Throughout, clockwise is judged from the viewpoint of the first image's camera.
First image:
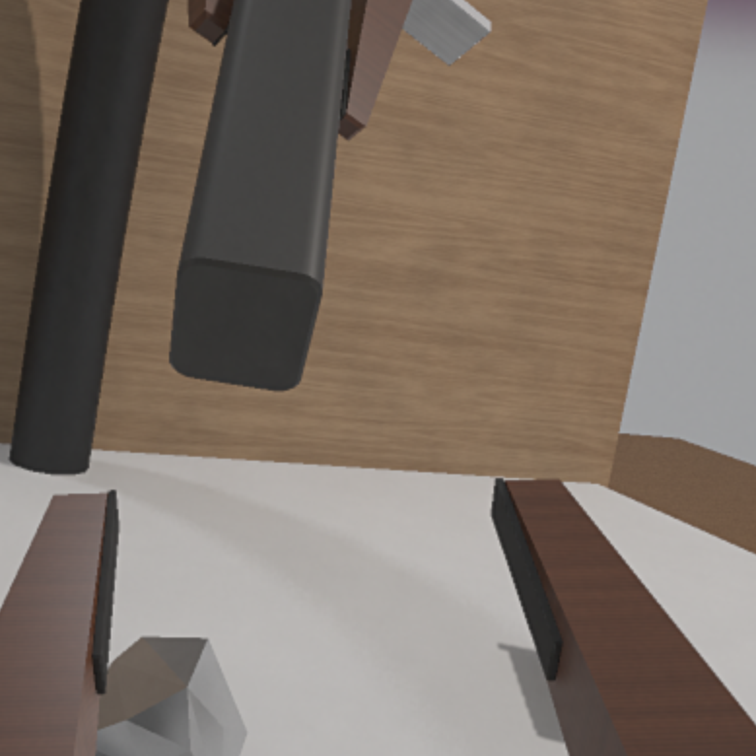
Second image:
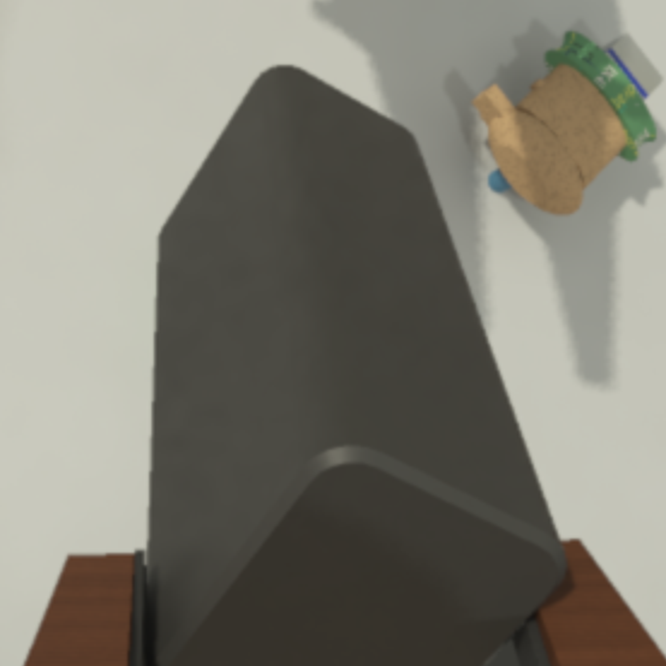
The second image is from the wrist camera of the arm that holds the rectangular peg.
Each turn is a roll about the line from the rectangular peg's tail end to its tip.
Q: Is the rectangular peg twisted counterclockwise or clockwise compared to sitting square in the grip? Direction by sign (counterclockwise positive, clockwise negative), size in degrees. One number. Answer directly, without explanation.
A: 32

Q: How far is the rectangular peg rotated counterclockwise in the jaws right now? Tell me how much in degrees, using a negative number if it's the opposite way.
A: 32
